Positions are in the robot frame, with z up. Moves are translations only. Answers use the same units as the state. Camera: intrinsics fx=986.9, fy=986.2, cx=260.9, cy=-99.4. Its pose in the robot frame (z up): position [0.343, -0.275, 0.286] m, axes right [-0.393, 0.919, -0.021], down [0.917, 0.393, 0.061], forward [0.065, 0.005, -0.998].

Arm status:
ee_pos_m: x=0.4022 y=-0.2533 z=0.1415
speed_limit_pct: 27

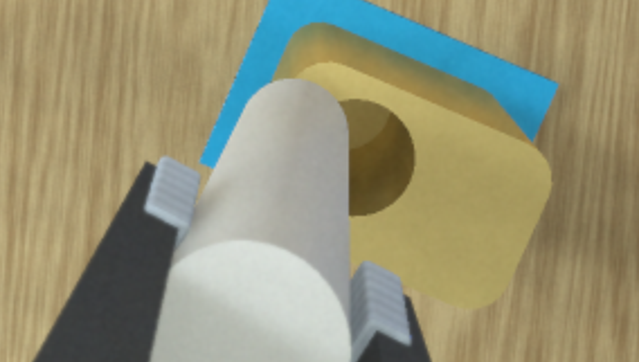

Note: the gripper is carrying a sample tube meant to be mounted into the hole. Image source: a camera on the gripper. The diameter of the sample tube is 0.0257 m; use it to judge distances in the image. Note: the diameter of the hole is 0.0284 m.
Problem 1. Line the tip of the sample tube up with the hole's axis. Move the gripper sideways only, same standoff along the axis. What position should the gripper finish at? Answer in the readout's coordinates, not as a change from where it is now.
x=0.4026 y=-0.2372 z=0.1415

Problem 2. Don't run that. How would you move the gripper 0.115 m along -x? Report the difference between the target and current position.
x=-0.1150 y=0.0000 z=0.0000
